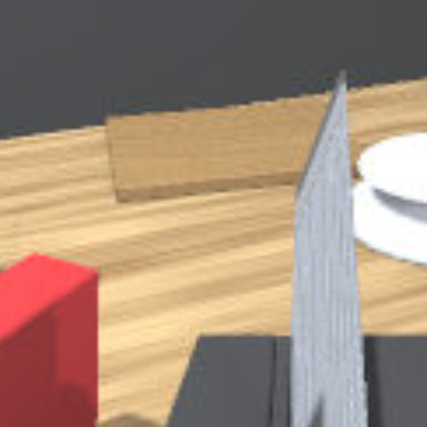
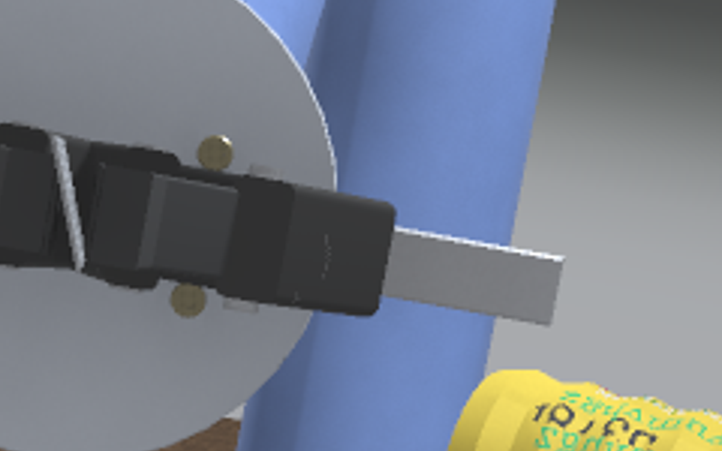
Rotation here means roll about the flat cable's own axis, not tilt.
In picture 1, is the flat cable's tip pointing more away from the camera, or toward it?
away
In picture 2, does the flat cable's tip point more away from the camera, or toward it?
toward
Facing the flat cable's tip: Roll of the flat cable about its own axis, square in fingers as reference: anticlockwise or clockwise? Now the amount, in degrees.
anticlockwise, 21.1°
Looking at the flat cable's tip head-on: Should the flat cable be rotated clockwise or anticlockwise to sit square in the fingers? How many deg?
clockwise, 21.1°
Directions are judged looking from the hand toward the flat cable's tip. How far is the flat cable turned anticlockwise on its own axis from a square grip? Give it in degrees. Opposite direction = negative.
-21.1
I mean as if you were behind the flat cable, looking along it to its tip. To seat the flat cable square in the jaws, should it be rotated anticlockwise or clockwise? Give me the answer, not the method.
anticlockwise
